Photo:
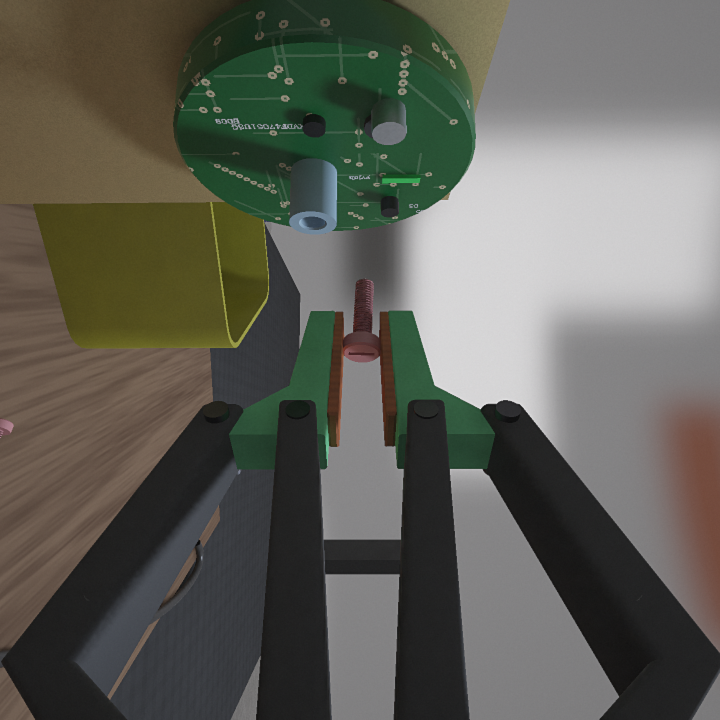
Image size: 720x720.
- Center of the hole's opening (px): [312, 223]
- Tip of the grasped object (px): [364, 284]
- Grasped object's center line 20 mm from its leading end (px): [361, 347]
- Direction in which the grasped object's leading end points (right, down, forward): [0.04, -0.86, 0.50]
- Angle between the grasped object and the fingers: 22.9°
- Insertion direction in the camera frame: [0.00, -0.98, 0.21]
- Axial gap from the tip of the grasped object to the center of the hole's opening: 0.0102 m
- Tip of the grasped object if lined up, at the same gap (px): [312, 262]
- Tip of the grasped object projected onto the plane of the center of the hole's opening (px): [364, 248]
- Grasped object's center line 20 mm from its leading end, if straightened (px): [364, 356]
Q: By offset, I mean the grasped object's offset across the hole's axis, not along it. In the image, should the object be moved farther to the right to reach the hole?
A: No
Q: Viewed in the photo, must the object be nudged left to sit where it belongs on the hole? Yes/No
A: Yes
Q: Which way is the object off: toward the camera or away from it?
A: Away from the camera, 13.6 mm.
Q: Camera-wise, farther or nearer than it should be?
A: Farther
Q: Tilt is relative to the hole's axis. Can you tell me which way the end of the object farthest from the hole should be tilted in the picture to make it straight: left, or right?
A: Right
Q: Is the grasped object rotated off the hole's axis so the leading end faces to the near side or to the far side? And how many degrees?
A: Far side, 18.1°
